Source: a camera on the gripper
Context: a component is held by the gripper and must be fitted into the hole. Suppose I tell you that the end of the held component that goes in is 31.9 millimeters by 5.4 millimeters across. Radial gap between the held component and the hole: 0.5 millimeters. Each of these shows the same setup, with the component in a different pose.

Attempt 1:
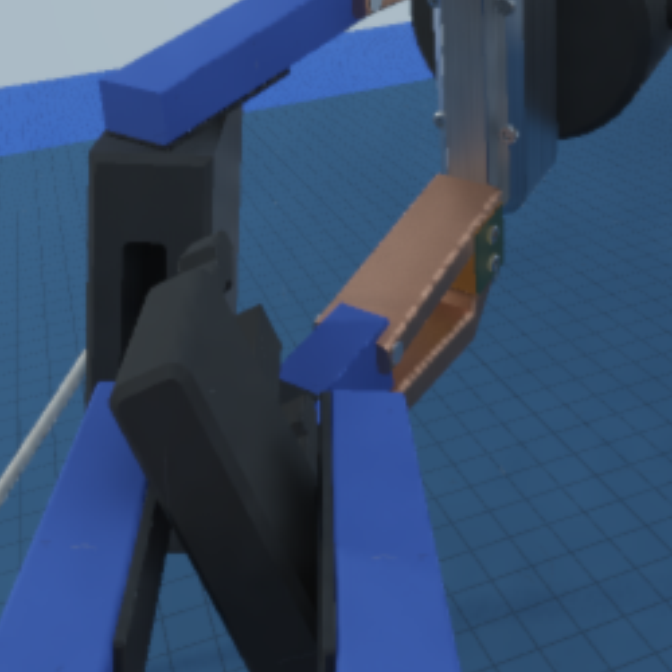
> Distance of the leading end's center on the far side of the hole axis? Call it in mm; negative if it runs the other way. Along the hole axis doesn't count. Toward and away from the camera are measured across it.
-11.5

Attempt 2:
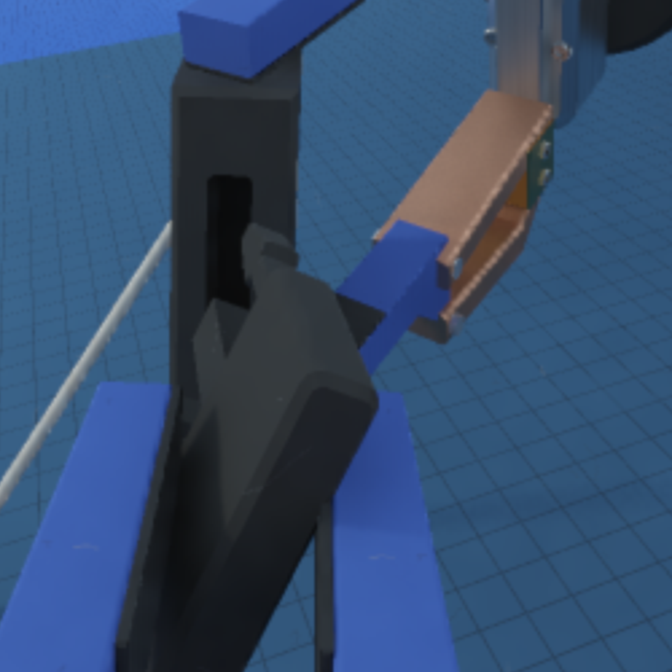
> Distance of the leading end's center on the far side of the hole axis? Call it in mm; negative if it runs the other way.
+0.3

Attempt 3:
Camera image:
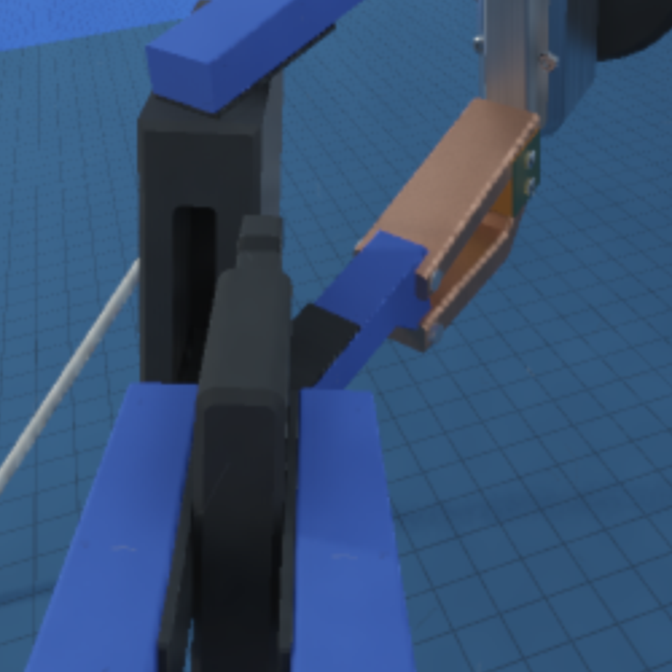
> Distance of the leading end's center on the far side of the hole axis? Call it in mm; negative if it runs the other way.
-9.2

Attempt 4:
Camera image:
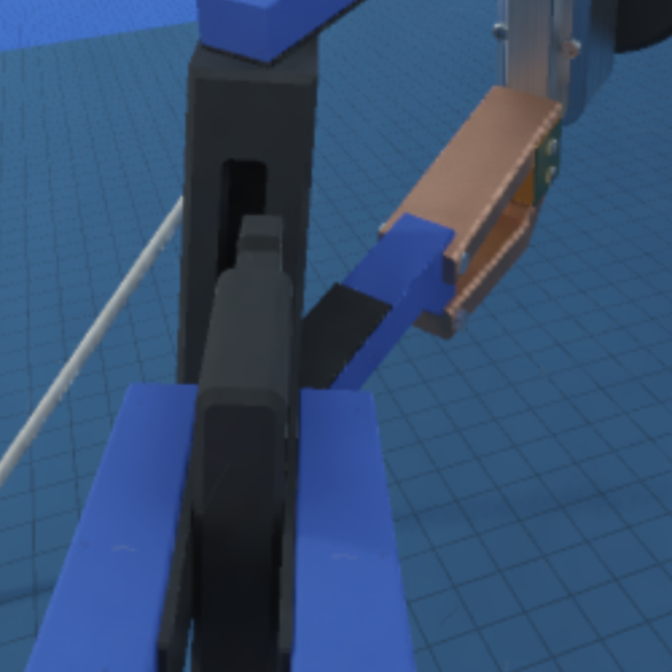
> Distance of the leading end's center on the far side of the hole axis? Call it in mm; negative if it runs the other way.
+1.8

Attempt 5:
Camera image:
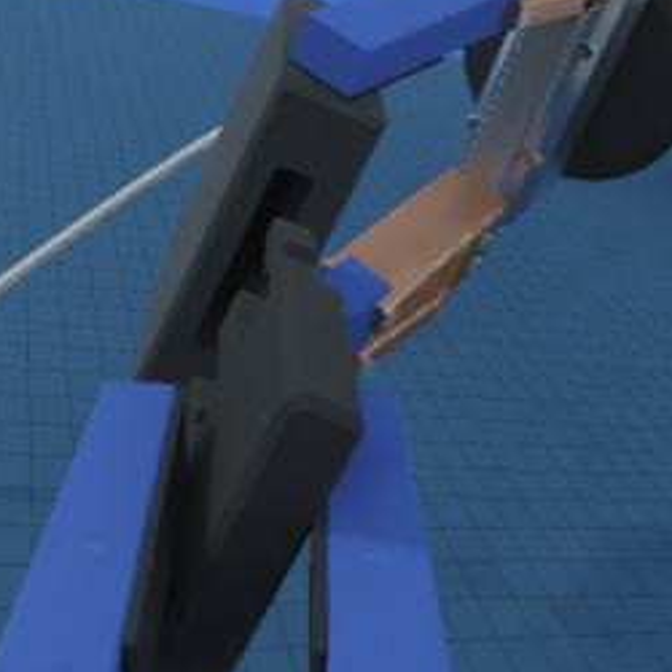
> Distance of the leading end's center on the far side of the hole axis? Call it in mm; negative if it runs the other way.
-3.6
